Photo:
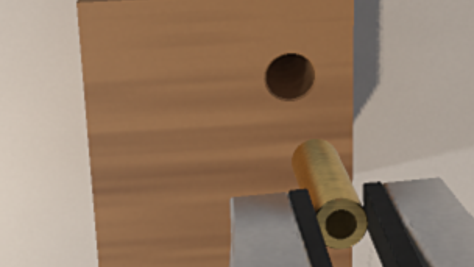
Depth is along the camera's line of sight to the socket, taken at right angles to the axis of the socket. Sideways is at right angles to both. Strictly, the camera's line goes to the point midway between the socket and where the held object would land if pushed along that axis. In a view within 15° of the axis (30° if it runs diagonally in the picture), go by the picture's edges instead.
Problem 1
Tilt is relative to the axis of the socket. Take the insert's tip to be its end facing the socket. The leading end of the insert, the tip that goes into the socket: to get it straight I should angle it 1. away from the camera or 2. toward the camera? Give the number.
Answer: 2

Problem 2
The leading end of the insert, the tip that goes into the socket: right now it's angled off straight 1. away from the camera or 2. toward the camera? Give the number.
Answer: 1

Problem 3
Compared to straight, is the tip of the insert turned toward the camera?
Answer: No

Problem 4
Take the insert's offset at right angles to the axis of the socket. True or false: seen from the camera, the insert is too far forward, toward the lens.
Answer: True

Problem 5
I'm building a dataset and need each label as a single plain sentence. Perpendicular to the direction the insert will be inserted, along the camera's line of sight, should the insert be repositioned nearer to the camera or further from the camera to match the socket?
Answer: It should be repositioned further from the camera.

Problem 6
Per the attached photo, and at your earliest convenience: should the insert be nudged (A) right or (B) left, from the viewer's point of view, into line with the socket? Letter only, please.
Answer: A

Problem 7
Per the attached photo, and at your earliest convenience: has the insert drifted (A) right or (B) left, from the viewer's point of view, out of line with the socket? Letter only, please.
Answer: B

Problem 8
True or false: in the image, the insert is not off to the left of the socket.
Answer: False
